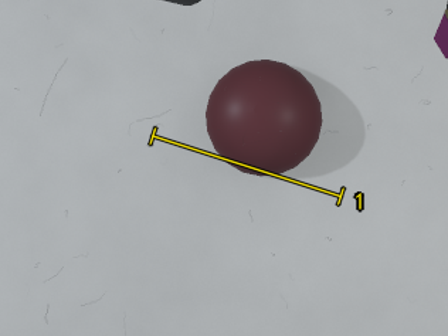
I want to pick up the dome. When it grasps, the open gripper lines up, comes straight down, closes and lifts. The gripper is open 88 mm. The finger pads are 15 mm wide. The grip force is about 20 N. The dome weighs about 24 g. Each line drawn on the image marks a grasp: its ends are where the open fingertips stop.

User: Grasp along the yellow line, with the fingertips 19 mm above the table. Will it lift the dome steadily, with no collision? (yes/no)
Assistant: no
